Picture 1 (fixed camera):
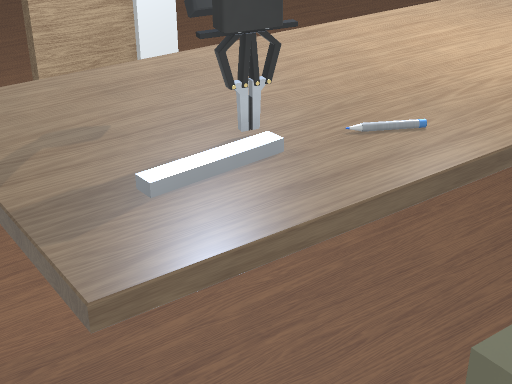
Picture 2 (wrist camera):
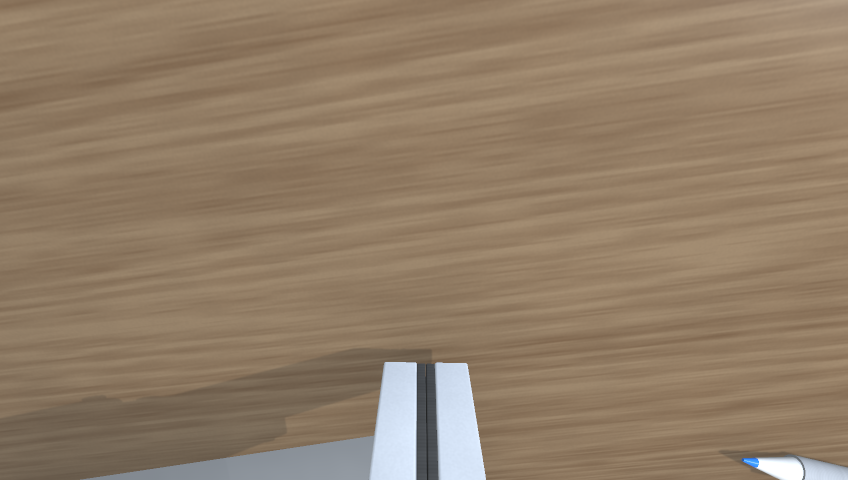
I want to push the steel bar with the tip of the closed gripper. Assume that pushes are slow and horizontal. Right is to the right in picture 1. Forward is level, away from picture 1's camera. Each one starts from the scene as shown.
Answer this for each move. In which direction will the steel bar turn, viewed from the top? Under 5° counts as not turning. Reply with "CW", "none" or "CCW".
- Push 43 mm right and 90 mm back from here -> CW
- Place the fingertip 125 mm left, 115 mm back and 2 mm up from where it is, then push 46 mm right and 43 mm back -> CCW
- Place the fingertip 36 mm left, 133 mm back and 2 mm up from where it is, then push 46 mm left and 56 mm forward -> CW
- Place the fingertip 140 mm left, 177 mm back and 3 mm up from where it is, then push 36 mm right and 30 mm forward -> none
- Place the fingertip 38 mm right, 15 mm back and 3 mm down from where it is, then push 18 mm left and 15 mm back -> none
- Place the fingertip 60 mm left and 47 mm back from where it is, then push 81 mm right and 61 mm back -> CW
